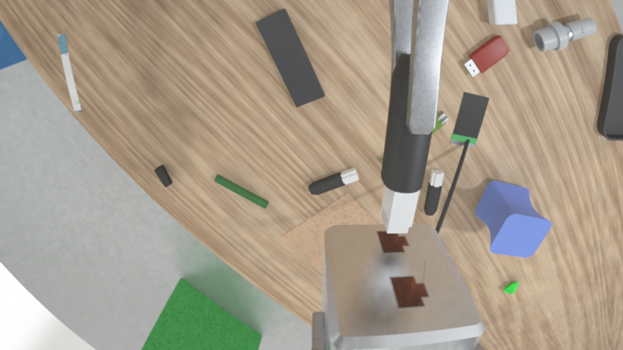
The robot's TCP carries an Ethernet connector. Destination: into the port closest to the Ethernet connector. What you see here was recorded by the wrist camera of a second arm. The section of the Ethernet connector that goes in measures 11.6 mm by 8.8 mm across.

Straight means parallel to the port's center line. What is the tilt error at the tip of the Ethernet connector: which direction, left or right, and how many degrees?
Left, 2°
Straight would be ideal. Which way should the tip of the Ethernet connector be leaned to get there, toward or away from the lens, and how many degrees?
Toward the lens, 2°
